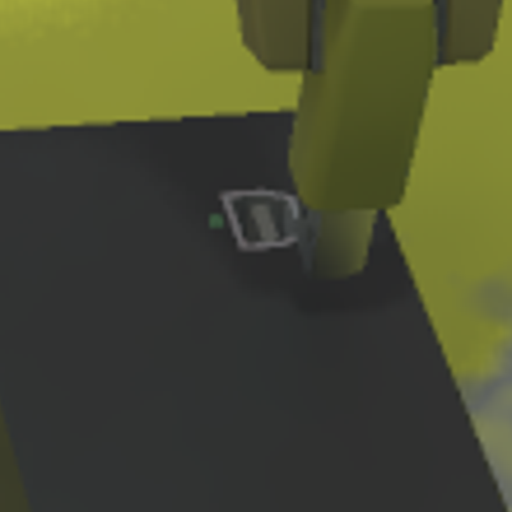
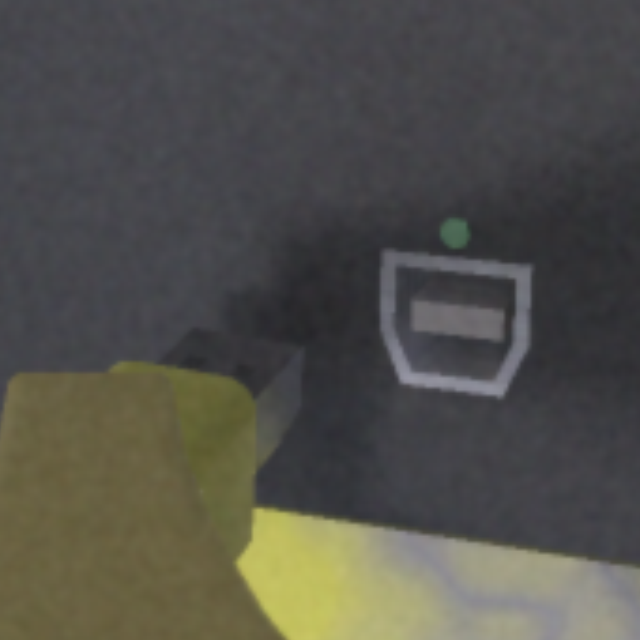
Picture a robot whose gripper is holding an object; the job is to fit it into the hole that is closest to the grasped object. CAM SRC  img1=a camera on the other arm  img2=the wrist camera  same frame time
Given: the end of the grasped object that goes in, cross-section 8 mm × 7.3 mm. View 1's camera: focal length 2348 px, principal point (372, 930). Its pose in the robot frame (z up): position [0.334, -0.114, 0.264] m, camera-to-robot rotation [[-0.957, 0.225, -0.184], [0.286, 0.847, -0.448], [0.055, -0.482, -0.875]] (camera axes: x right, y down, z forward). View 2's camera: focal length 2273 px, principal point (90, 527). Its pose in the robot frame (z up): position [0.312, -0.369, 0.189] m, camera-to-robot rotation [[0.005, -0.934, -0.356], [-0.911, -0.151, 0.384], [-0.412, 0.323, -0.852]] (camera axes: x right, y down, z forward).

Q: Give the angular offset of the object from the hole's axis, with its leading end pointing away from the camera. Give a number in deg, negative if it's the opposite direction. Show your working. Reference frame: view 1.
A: Leading end at (329, 256)
30 mm back along its center line: (370, 58)
If it were straight, that would be at (369, 59)
The difference has a component of 1.3 px farther from the camera
At about 5.8 px/mm, that's 1.3 / 5.8 = 0.2 mm
Its back end leans asin(0.2 / 30) = 0° that way
Final answer: 0
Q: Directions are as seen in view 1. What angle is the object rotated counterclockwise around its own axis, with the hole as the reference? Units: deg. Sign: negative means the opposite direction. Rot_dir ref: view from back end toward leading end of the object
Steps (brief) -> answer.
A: Across its leading end, its midline runs from (301, 258) to (357, 255)
Matched to the hole, that would run from (301, 259) to (356, 254)
So it's rolled about 2° clockwise
Final answer: -2
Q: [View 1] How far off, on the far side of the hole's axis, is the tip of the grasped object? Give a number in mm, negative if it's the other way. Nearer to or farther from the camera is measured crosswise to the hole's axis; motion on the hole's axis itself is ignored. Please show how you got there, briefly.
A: View 1: leading end at (329, 256), hole at (265, 218)
View 2: leading end at (247, 384), hole at (453, 324)
Let g be the gap along the axis, d the offset away from view 1's camera, and s the offset to the right in view 1
s ≈ 8.7 mm
In view 1 it looks -3.0 mm out along the axis: 0.74 g + 0.67 d - 0.01 s = -3.0
In view 2 it looks -8.6 mm across the axis (right is positive): 0.98 d + 0.18 s = -8.6
Solving: g = 5.5 mm, d = -10.4 mm
Final answer: -10.4
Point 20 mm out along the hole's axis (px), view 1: (287, 92)
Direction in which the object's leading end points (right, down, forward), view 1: [-0.17, 0.51, 0.84]
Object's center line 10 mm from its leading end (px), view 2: (193, 443)
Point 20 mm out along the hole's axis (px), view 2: (360, 443)
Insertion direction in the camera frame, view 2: [0.41, -0.43, 0.80]
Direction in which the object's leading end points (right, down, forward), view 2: [0.41, -0.44, 0.80]
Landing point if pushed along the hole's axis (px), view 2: (274, 355)
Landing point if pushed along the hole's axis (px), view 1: (322, 288)
